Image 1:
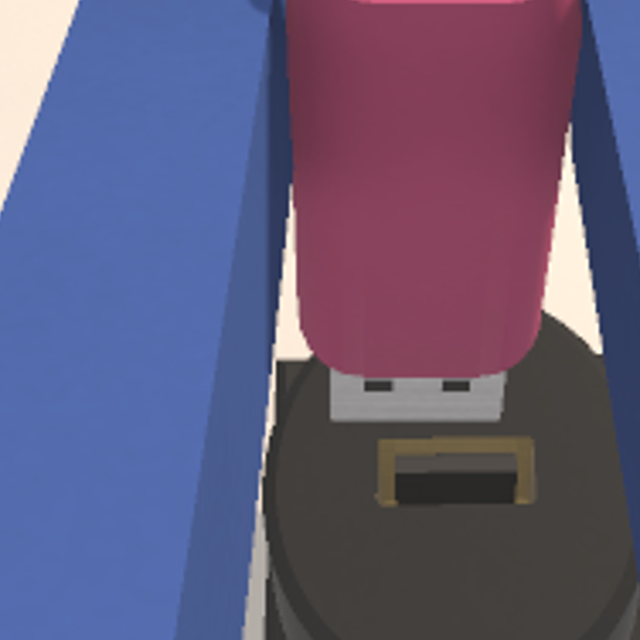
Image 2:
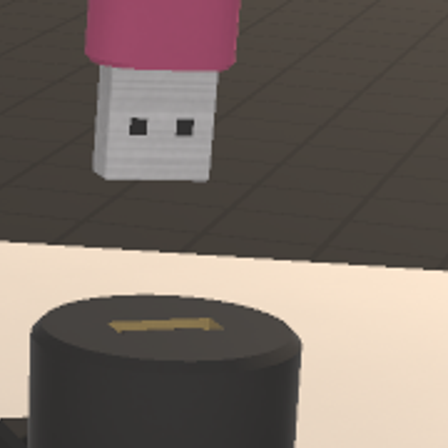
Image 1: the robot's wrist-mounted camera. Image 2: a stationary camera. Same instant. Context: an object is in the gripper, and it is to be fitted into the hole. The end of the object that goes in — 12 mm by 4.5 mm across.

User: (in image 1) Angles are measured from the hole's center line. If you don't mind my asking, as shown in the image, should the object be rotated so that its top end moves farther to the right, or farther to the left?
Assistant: Its top end should move 2° farther to the left.
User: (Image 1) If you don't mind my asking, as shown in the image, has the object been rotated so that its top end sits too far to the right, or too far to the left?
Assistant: Its top end sits 2° too far to the right.
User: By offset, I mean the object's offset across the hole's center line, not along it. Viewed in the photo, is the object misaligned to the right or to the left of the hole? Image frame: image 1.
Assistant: Left
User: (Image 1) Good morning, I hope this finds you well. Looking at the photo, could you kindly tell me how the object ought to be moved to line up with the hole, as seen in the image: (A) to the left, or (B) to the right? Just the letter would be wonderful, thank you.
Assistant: B
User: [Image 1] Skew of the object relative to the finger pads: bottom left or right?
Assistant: left
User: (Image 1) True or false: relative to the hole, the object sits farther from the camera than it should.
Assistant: False
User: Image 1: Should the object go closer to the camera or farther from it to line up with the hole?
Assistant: Farther
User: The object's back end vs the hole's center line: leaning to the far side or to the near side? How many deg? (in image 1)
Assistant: 0 degrees
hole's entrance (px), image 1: (455, 470)
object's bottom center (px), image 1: (415, 388)
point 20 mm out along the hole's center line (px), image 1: (456, 352)
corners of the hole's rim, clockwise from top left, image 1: (377, 439), (532, 436), (537, 503), (377, 505)
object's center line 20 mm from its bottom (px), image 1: (422, 248)
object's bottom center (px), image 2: (150, 176)
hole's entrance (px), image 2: (165, 325)
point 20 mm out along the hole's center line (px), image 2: (174, 144)
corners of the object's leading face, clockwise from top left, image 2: (91, 171), (195, 172), (209, 181), (104, 180)
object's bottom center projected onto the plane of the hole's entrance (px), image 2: (143, 329)
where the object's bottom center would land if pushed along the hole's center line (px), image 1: (417, 486)
